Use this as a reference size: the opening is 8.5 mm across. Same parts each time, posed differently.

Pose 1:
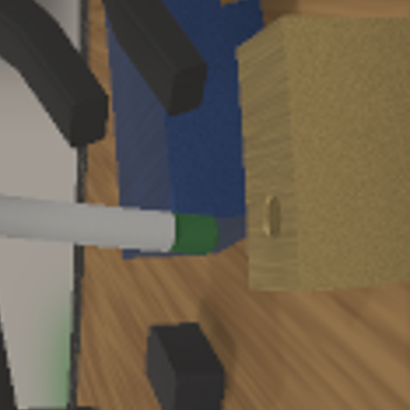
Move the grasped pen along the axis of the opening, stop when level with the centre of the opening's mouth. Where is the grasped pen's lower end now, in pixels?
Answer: [281, 231]

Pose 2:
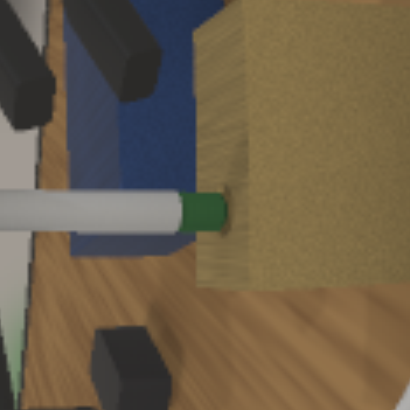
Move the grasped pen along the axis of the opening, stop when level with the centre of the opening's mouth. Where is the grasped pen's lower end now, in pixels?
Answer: [223, 211]

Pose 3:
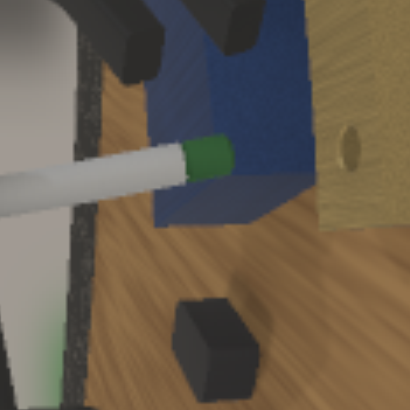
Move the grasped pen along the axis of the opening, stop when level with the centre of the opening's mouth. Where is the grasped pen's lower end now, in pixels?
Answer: [344, 150]

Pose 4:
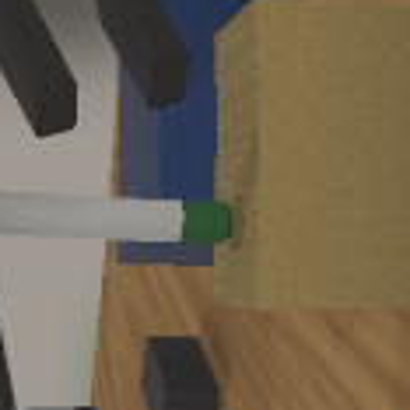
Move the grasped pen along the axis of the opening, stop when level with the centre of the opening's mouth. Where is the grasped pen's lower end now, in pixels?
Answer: [232, 223]

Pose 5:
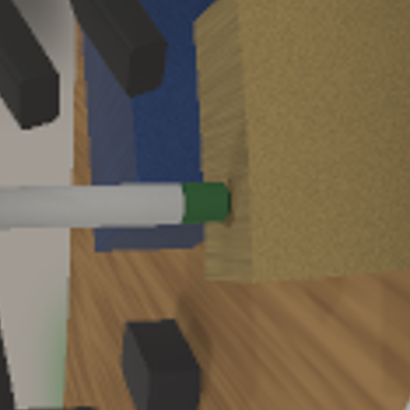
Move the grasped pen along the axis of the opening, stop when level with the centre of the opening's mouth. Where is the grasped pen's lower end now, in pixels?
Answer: [227, 201]

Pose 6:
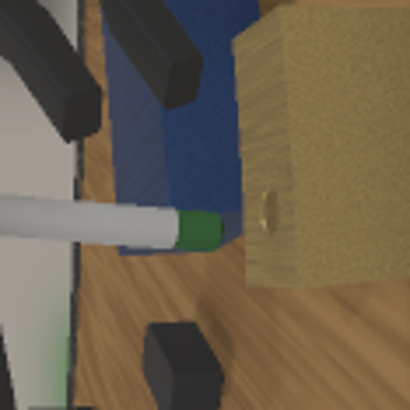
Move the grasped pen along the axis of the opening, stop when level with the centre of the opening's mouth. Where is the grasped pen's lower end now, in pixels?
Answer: [277, 228]

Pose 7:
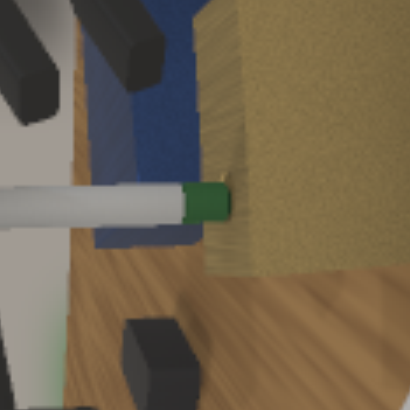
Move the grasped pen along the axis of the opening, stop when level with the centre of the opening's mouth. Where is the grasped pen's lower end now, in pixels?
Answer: [228, 201]

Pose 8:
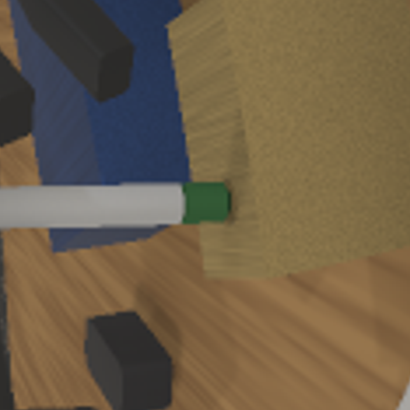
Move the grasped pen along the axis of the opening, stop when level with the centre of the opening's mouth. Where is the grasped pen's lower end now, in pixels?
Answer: [231, 201]
